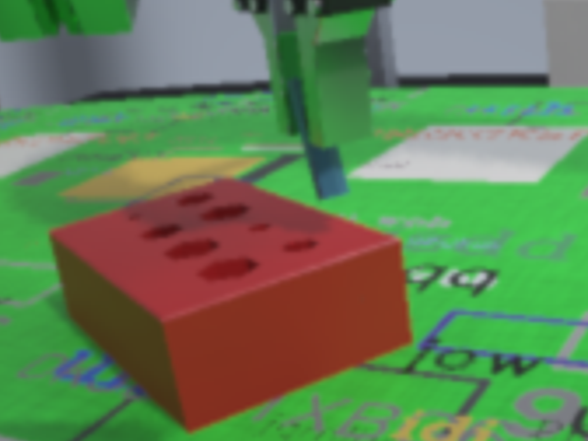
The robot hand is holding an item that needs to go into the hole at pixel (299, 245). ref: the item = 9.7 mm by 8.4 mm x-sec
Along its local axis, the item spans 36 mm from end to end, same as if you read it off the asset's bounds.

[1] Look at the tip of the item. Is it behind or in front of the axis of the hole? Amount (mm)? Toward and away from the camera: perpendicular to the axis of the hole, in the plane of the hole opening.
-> Hard to tell from this view: somewhere between 0 mm and 14 mm behind. A closer look or another angle would help.
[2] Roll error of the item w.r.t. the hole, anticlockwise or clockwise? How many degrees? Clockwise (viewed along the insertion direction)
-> Hard to tell from this view: somewhere between 23° clockwise and 26° anticlockwise. I'd look again from closer, or from another side.
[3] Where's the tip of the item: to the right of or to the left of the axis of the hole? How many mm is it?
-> right, 12 mm
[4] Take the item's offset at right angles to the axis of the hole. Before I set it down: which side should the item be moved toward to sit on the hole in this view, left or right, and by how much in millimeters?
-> Left, 12 millimeters
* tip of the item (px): (333,197)
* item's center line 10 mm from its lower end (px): (324,163)
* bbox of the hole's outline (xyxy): [282, 239, 317, 251]
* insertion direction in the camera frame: [0.11, 0.91, 0.40]
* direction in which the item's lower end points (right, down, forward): [0.25, 0.95, 0.17]
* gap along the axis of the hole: 12 mm
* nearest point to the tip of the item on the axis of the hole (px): (293,205)
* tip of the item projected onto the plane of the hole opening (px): (339,236)
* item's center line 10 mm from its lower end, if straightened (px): (329,163)
